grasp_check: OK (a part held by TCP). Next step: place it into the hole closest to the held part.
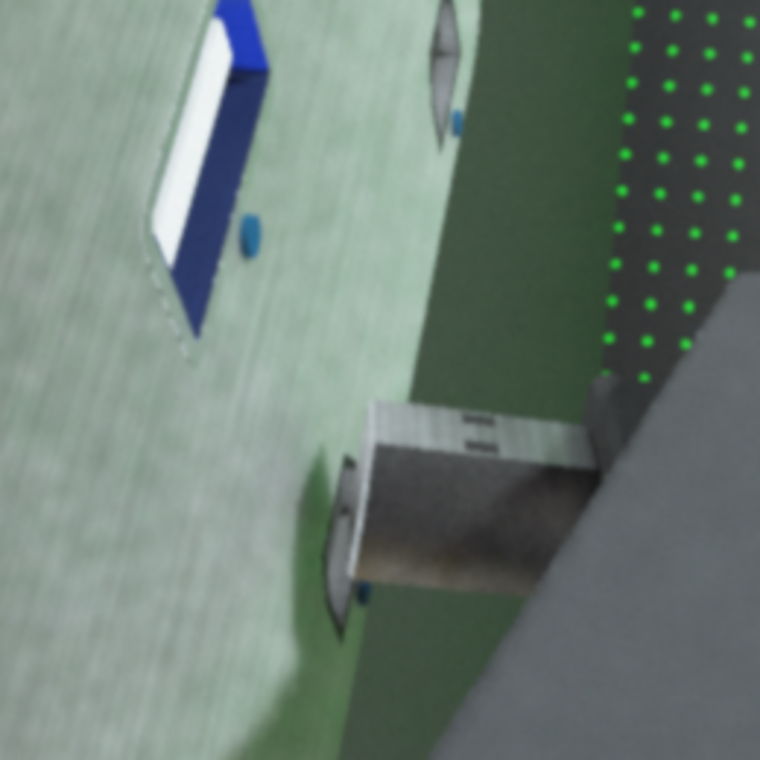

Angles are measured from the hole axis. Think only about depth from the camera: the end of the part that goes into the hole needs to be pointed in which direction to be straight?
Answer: Away from the camera

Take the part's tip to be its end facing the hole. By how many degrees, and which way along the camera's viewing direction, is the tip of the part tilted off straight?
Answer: 15° toward the camera

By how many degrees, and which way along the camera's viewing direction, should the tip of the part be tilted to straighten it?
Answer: 15° away from the camera

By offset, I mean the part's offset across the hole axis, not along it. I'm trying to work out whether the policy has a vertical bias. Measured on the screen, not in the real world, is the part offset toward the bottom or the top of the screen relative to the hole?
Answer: Top

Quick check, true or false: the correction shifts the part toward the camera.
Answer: False

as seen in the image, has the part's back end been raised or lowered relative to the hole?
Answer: it's been lowered.

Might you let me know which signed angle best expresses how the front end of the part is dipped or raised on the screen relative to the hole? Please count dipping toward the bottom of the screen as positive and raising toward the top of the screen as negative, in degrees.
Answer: -3°

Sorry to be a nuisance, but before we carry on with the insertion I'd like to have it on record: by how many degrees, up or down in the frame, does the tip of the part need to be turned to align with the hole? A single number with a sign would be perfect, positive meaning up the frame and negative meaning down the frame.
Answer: -3°
